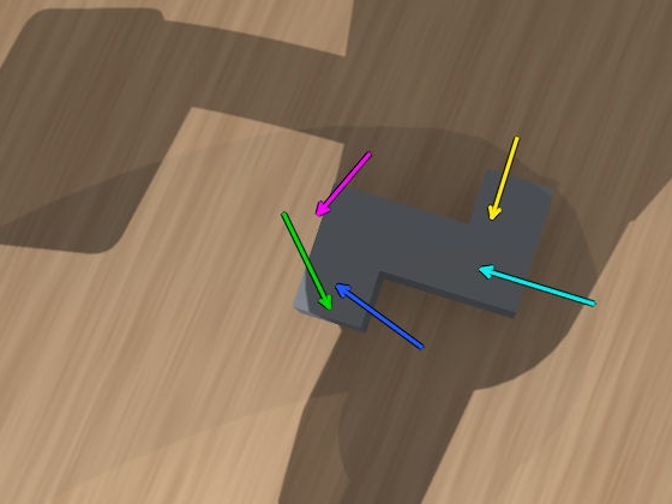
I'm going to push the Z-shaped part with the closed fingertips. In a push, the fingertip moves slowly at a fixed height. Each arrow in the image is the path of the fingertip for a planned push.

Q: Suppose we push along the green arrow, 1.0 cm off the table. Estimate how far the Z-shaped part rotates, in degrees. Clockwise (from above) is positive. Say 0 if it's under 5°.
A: -21
